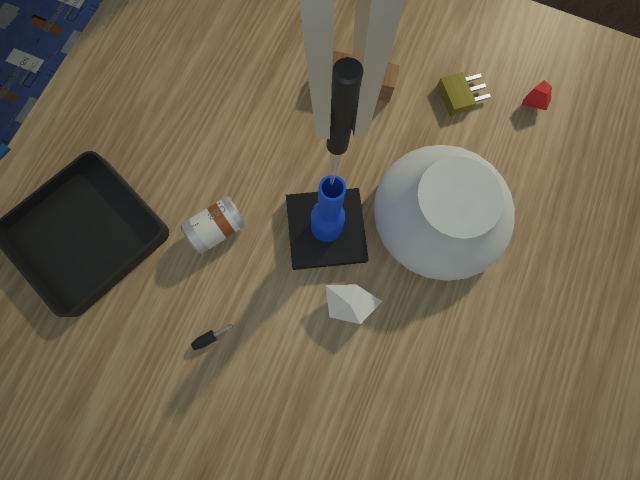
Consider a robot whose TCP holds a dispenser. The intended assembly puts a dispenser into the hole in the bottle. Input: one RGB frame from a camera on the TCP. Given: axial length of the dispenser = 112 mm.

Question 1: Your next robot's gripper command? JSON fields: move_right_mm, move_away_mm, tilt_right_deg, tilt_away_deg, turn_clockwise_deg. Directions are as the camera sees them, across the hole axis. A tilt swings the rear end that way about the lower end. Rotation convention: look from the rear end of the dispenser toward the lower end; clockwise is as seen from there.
{"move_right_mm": 0.8, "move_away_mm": 1.1, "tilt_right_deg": 0, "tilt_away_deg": 0, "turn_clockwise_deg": 0}
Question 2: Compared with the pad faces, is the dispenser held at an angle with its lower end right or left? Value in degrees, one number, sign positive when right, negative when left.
0
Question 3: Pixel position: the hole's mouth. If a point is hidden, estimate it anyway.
(332,187)
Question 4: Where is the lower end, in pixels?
(331,183)
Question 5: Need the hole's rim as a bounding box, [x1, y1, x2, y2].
[321, 177, 343, 198]
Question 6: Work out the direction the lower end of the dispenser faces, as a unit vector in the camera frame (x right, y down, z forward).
[-0.01, 0.22, 0.98]
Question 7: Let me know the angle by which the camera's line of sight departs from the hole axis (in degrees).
20 degrees
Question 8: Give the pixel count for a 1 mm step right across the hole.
1.5
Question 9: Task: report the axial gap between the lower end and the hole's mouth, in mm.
11 mm
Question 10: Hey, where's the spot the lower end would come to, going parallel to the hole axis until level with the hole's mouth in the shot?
(331,189)
